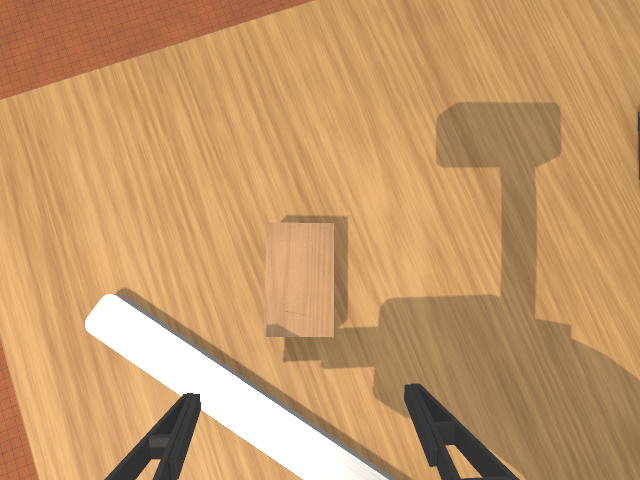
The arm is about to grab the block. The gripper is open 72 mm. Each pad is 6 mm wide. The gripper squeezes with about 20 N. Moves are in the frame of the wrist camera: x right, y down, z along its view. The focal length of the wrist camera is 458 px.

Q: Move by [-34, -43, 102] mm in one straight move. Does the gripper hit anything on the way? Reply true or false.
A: true
